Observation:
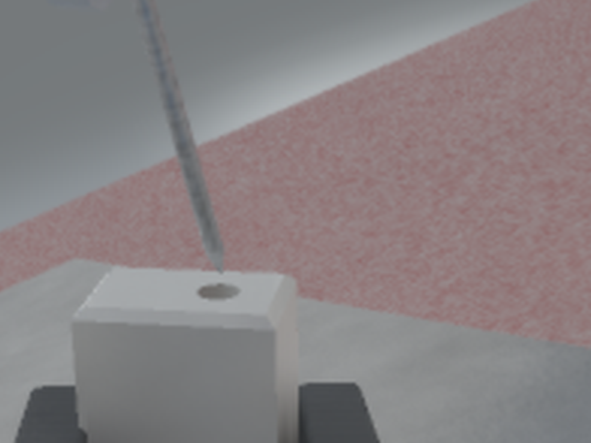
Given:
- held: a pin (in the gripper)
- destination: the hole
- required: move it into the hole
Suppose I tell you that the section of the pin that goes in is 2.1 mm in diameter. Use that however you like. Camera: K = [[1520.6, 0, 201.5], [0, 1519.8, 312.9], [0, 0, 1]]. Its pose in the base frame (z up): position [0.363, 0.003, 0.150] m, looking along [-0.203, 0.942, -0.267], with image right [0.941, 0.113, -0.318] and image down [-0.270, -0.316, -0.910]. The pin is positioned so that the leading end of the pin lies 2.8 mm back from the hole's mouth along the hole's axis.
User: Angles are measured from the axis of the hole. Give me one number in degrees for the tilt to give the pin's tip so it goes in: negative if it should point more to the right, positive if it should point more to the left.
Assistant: +11°

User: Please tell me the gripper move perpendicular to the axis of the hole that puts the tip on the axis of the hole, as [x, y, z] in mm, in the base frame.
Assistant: [-0.5, 1.9, 0.3]

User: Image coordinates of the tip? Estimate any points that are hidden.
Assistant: [221, 273]

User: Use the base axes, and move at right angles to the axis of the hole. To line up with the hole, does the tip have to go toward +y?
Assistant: yes

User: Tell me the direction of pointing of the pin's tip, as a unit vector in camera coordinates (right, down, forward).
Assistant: [0.23, 0.76, 0.61]

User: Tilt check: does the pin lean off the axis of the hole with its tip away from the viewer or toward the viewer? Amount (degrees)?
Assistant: away, 17 degrees

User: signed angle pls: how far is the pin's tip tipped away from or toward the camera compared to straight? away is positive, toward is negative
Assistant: +17°

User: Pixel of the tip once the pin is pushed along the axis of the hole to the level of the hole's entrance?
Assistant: [222, 298]

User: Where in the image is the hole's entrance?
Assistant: [218, 291]

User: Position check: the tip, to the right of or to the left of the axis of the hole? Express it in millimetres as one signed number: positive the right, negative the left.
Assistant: 0

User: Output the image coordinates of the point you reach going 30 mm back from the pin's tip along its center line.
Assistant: [150, 25]

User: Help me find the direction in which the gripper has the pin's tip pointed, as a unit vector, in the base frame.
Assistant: [-0.11, 0.36, -0.92]

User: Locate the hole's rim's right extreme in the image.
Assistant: [240, 290]

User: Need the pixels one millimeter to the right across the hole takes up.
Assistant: 9.3

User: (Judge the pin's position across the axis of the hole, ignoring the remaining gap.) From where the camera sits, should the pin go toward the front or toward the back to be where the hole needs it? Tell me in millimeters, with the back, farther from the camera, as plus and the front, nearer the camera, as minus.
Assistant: +2 mm

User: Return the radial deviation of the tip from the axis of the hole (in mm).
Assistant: 2 mm
